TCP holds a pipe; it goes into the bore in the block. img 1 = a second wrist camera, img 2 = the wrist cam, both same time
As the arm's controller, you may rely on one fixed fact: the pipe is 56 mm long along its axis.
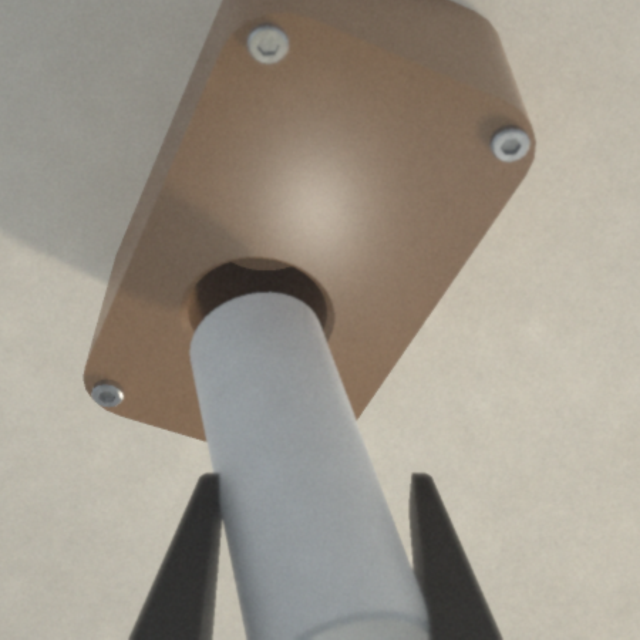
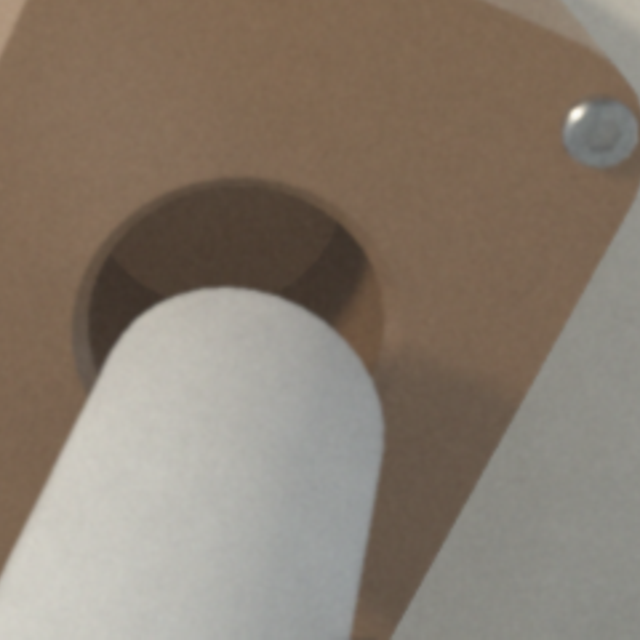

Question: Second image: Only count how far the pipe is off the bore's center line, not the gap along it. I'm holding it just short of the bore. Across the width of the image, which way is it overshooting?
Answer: To the left.

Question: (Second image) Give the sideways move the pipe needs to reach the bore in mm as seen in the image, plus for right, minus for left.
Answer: +0.7 mm

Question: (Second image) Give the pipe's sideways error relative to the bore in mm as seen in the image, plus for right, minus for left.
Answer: -0.7 mm

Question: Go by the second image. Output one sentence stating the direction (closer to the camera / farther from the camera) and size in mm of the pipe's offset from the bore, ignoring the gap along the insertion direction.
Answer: The pipe is 2.2 mm farther from the camera.

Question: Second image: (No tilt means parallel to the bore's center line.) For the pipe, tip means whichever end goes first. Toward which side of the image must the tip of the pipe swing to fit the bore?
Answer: Left

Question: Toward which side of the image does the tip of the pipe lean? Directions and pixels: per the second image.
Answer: Right

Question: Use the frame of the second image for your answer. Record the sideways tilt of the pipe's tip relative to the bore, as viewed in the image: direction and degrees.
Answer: Right, 14°
